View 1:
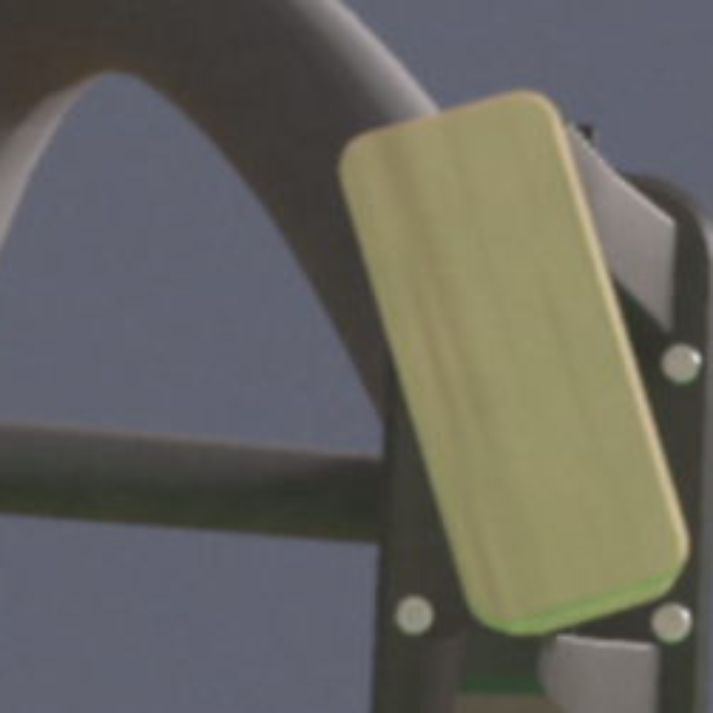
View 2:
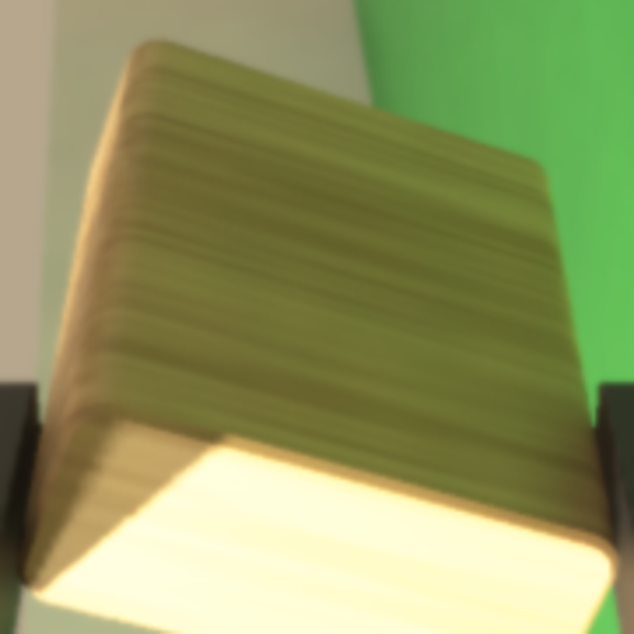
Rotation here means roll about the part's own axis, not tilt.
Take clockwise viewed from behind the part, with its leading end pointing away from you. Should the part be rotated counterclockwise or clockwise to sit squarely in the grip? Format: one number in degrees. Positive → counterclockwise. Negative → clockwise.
18.9
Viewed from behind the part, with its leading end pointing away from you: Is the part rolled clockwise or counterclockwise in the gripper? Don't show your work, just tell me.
clockwise
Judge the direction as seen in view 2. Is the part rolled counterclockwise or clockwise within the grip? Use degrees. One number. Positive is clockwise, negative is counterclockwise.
18.9
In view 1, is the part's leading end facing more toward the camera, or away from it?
toward
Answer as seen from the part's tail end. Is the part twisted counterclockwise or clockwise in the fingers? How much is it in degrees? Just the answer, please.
clockwise, 18.9°
